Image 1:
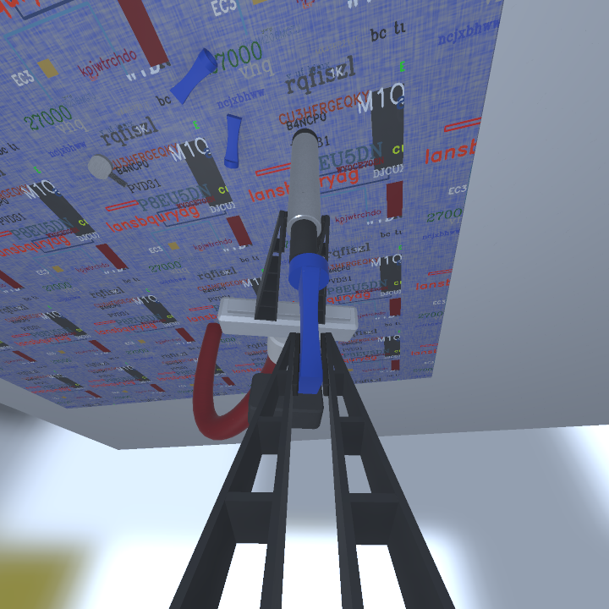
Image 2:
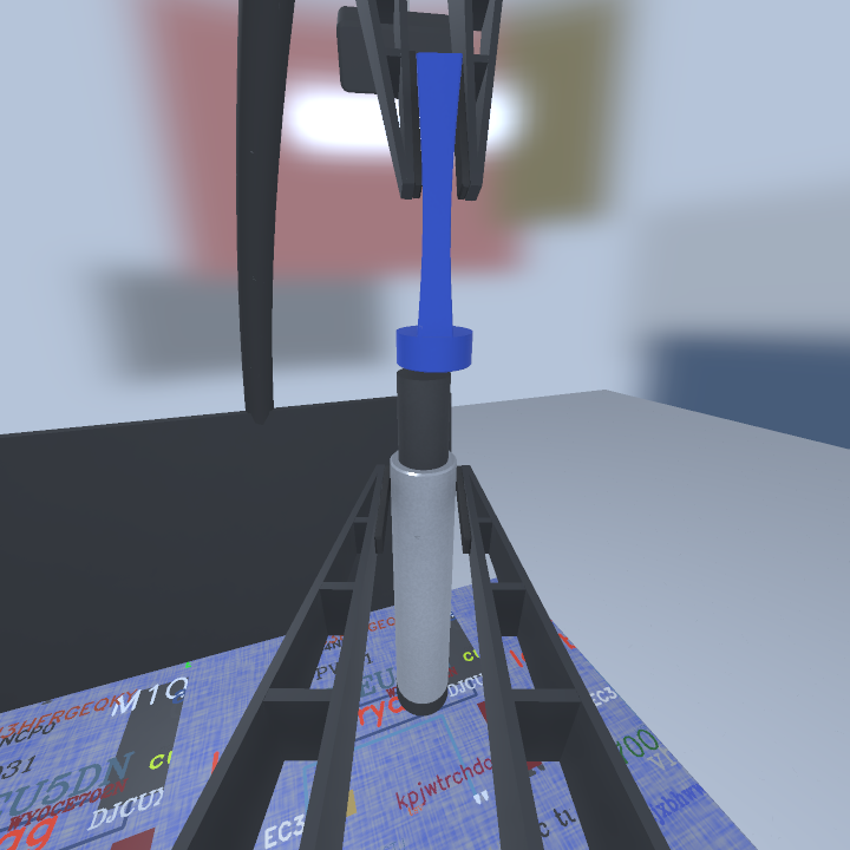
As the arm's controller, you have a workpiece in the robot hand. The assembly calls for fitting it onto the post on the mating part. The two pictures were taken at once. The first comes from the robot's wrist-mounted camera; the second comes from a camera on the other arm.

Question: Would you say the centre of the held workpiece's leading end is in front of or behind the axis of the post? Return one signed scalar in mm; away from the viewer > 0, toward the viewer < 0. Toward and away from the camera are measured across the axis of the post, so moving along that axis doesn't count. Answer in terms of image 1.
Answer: -0.2
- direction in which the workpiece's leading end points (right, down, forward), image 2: [-0.01, 0.92, 0.38]
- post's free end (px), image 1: (303, 263)
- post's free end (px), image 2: (423, 372)
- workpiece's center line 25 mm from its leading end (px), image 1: (308, 304)
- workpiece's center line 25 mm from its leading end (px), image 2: (435, 269)
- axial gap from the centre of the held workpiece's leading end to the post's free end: 2.8 mm
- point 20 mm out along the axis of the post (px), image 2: (424, 300)
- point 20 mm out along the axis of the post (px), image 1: (303, 291)
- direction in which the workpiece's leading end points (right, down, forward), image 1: [0.01, -0.81, 0.58]
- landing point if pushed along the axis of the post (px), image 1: (308, 263)
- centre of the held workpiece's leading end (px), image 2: (433, 363)
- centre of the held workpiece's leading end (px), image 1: (308, 266)
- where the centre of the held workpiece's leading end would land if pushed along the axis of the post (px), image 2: (433, 372)
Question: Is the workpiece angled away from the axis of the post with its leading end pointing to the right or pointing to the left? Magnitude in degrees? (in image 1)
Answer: 0°
